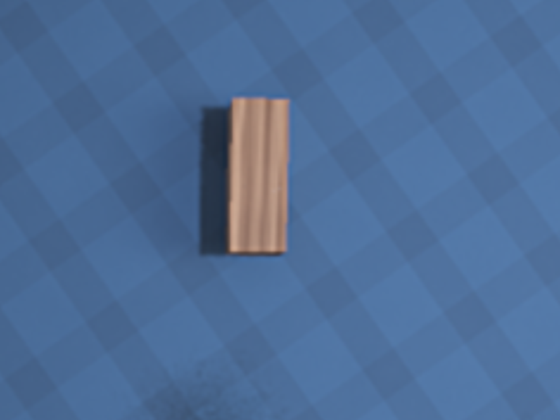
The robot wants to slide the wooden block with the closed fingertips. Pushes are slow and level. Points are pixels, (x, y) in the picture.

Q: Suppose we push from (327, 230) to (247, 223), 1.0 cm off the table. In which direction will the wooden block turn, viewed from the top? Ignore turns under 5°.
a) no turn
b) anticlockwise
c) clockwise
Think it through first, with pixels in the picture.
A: In the picture, it goes mostly left.
The center of mass is at (256, 179).
The push's line passes below the center of mass.
Pushing left, below the center of mass, turns it clockwise.
Answer: c
